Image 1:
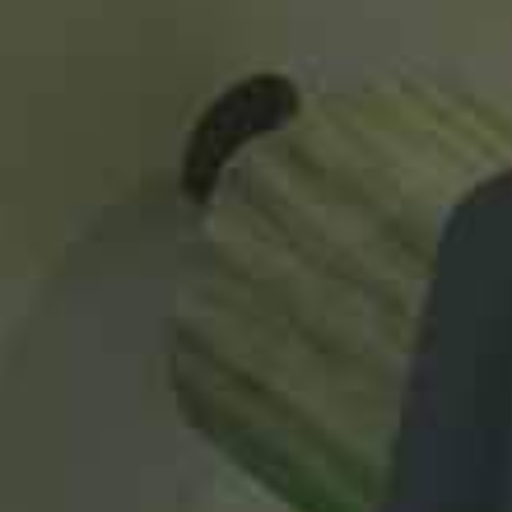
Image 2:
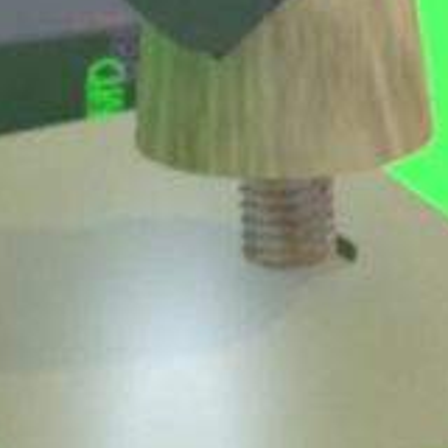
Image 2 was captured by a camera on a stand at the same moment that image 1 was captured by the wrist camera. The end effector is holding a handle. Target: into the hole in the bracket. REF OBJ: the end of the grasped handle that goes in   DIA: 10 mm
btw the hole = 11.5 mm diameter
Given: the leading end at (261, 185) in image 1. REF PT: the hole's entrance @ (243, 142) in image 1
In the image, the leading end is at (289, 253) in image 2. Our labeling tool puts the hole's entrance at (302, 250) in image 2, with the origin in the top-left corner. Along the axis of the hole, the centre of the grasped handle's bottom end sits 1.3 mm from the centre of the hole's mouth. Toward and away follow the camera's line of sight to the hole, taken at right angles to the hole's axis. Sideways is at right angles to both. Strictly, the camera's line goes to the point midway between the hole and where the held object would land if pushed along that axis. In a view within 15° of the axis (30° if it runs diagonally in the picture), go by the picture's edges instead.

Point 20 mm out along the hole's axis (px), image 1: (430, 270)
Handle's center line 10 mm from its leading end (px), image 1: (336, 247)
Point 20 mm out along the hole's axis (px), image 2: (308, 74)
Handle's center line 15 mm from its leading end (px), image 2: (283, 114)
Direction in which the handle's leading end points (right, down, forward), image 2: [0.07, 0.96, 0.25]
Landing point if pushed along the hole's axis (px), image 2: (288, 265)
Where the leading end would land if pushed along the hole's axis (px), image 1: (250, 178)

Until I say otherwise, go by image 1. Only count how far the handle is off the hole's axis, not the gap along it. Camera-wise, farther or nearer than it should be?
Farther

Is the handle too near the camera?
No

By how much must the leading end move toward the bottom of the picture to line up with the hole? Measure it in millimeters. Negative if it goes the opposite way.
-1.9

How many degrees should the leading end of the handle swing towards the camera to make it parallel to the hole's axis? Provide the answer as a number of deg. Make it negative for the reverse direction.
8

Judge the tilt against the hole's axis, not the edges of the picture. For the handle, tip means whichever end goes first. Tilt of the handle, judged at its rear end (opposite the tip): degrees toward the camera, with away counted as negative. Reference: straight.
8°
